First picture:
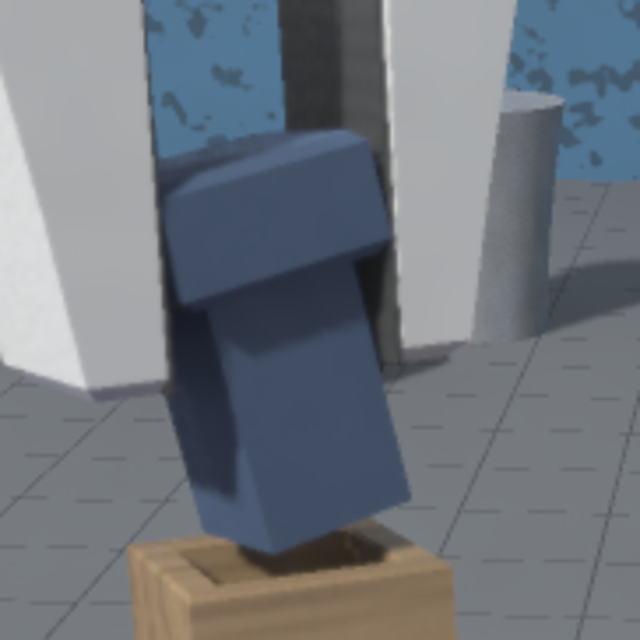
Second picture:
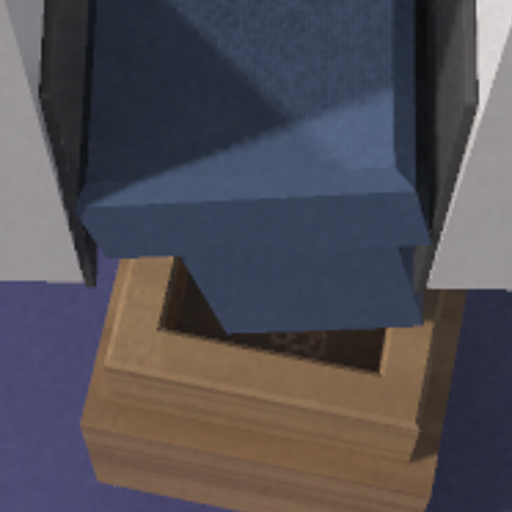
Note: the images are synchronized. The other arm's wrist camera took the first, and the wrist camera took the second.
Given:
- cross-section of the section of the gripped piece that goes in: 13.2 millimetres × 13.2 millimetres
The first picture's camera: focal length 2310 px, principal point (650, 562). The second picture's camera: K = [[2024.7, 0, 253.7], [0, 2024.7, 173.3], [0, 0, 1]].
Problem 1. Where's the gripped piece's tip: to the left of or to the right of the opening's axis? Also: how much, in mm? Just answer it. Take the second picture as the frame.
2.1 mm right
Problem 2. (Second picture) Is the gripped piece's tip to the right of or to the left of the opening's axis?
right
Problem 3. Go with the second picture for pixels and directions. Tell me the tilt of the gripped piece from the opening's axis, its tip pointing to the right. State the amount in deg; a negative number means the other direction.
11
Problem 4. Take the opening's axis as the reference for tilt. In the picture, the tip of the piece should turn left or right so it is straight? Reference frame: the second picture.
left
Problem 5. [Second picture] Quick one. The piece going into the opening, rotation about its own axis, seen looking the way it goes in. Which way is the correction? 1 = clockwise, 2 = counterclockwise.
1
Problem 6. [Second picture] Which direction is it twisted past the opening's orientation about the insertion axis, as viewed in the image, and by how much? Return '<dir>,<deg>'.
counterclockwise,11
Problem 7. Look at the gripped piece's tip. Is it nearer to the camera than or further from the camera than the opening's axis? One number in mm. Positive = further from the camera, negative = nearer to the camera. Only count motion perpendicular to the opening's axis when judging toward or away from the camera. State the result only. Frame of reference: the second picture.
-0.1
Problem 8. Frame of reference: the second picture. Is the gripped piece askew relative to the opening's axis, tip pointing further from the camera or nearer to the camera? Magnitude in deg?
1 degree nearer
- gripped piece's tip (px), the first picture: (306, 516)
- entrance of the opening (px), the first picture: (285, 553)
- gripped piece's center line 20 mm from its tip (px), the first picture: (245, 285)
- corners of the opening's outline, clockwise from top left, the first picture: (174, 546), (343, 524), (399, 559), (220, 584)
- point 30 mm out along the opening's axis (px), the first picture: (259, 190)
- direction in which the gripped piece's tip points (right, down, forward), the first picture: [0.20, 0.93, 0.31]
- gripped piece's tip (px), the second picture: (325, 237)
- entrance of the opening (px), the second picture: (292, 246)
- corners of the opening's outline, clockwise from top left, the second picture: (209, 127), (419, 168), (380, 371), (162, 327)
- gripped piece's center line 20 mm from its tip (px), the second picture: (275, 115)
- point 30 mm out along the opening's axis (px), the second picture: (305, 73)
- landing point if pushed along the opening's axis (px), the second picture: (323, 250)
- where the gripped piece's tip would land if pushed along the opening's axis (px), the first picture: (309, 549)
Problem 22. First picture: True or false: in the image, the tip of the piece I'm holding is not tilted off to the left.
True
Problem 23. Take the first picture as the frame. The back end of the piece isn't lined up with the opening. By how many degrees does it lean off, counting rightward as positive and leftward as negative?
-11°
